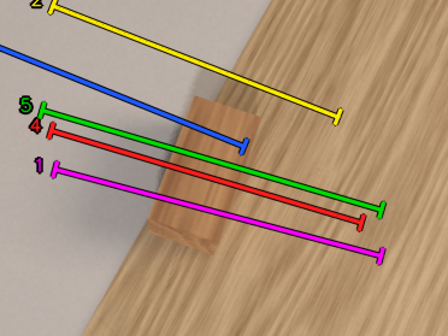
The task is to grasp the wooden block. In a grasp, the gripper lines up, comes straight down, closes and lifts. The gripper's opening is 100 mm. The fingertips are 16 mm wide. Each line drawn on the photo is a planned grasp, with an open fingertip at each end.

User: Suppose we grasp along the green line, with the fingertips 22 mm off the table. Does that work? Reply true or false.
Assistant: false
